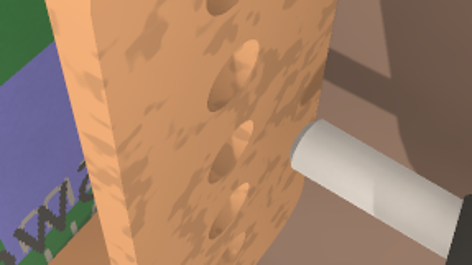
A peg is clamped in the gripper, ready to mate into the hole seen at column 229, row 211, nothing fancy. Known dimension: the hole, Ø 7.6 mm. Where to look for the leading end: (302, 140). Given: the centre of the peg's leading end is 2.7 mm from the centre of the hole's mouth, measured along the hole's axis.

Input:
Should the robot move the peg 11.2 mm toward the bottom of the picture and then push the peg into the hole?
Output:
Not yet. Tilt the peg's tail end 5° further from the camera, pivoting on its leading end. Then make that move, and guide it straight in.

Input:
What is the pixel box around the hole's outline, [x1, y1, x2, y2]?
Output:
[208, 182, 248, 239]

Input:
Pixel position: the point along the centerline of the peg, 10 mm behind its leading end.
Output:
(372, 181)

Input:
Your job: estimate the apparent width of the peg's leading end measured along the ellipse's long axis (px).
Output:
42

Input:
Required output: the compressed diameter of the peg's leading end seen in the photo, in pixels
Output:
13

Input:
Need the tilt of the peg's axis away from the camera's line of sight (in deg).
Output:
72

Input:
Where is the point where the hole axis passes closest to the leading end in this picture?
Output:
(249, 222)

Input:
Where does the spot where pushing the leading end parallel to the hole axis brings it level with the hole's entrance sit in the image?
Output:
(282, 129)

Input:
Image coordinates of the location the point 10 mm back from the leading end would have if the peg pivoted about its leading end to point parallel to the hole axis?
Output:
(373, 181)

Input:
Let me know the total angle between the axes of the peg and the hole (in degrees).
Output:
5
